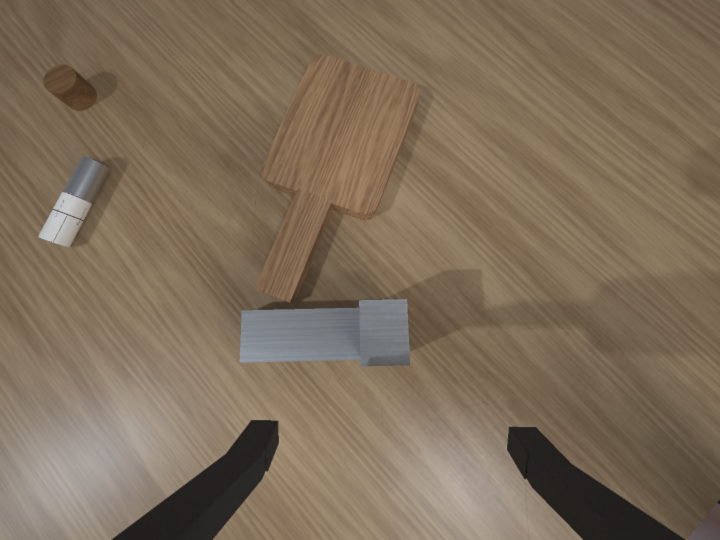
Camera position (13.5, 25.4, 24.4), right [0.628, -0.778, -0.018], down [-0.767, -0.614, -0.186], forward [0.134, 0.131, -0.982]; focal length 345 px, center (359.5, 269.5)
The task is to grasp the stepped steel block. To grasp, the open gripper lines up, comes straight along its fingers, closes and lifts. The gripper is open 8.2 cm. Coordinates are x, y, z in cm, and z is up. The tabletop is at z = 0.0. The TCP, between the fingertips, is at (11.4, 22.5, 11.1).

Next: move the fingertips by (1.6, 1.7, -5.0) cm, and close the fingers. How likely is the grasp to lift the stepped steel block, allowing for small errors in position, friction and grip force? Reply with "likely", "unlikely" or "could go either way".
could go either way

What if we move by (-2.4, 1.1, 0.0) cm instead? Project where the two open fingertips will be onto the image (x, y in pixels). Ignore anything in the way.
(211, 468) and (443, 475)

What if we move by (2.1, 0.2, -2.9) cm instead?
(321, 372) and (503, 376)

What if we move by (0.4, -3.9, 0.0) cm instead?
(369, 496) and (608, 504)

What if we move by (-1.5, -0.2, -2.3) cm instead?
(272, 449) and (469, 454)
